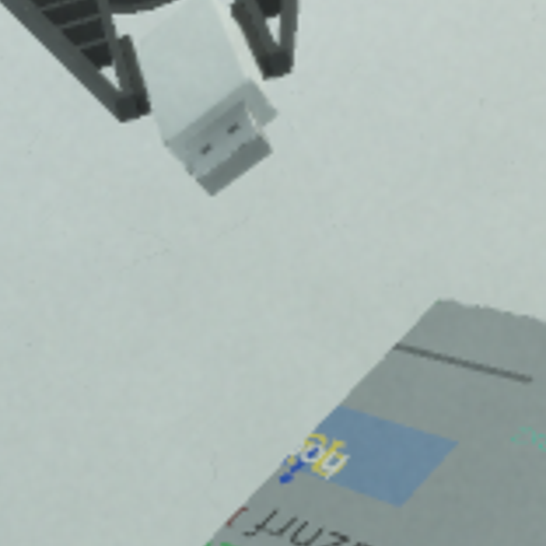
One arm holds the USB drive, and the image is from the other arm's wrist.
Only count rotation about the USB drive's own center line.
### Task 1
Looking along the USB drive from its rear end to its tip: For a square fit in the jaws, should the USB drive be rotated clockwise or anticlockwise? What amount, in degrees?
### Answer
Anticlockwise, 25 degrees

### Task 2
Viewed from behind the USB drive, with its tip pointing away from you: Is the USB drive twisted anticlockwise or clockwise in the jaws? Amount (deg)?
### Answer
Clockwise, 25 degrees
